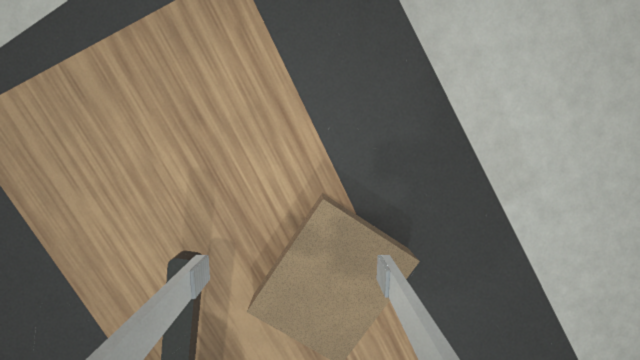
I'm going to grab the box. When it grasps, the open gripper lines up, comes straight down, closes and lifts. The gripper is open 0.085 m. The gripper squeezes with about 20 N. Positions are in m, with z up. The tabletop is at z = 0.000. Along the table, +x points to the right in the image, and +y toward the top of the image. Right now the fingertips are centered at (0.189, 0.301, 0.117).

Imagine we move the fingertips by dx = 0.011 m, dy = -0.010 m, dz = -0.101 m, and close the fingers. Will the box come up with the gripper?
No

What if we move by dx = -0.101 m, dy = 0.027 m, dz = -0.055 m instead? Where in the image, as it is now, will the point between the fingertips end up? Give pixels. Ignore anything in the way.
(155, 194)

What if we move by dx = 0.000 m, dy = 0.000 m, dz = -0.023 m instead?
(297, 248)

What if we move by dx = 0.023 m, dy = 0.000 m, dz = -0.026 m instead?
(334, 245)

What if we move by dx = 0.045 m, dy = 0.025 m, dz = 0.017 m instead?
(394, 230)
